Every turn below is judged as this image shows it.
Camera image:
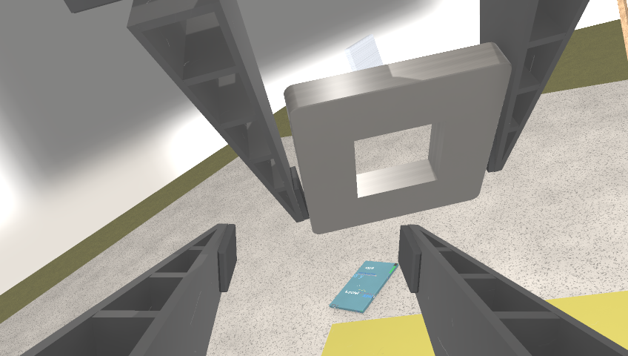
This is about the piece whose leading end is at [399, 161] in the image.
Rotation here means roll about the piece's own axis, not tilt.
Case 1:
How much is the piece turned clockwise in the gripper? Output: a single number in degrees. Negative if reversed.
4.4

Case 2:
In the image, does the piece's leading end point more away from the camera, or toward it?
Toward
